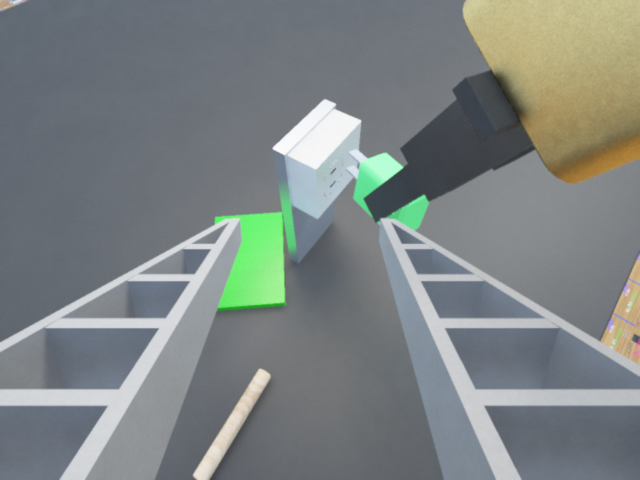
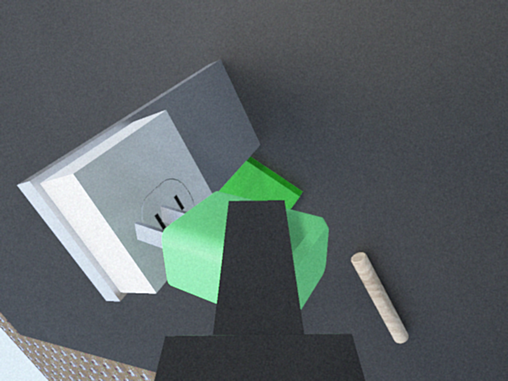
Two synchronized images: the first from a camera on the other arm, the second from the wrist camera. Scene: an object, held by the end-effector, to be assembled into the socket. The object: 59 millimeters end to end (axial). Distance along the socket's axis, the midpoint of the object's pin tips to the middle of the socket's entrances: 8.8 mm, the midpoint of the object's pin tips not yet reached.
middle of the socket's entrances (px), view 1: [333, 177]
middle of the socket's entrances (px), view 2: [170, 211]

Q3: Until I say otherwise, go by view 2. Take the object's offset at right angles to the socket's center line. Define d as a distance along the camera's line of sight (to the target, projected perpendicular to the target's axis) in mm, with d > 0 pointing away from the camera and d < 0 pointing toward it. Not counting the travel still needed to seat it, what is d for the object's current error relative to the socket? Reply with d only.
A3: -17.6

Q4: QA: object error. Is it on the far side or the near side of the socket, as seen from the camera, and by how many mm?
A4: Near side, 17.6 mm
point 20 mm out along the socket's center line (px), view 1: [358, 190]

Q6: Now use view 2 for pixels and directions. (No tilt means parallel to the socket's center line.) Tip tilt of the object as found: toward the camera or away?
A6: As found, the tip is tilted 8° toward the camera.

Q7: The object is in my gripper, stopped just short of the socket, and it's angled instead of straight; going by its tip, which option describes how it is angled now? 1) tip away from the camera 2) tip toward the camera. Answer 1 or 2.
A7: 2
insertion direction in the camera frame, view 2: [-0.80, 0.13, 0.58]
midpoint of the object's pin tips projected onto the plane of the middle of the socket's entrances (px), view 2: [134, 223]

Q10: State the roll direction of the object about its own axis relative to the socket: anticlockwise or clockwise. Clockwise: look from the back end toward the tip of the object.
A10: clockwise
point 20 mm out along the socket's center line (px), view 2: [207, 206]
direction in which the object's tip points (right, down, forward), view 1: [-0.56, -0.65, 0.51]

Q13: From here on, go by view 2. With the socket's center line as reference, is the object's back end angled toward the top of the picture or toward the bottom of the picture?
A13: down

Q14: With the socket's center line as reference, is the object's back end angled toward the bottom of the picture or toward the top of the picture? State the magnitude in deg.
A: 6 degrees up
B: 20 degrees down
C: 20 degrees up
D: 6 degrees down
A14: B
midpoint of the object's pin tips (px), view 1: [350, 159]
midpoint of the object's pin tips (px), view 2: [149, 221]
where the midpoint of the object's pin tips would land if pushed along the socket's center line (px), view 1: [339, 153]
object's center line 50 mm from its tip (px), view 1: [402, 207]
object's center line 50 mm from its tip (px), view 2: [280, 263]

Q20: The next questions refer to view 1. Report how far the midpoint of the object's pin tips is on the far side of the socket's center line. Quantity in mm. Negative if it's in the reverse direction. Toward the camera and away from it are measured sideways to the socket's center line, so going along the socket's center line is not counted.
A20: -8.4
